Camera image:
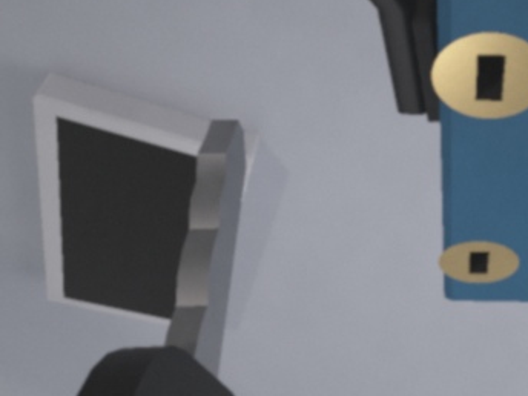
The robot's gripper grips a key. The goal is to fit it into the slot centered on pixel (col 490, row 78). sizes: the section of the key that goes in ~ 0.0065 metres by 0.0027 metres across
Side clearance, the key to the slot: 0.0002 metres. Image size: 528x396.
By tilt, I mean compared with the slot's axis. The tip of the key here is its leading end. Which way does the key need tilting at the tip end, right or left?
Right
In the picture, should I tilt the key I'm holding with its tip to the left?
No
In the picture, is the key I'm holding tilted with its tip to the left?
Yes
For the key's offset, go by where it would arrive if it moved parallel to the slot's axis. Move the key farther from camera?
No
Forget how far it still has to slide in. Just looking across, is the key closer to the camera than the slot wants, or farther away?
farther away
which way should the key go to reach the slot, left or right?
right
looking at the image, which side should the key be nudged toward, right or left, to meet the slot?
right
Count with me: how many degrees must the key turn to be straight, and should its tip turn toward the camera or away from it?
4.3 degrees, away from the camera.
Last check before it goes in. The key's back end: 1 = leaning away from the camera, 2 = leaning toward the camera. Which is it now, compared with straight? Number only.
1
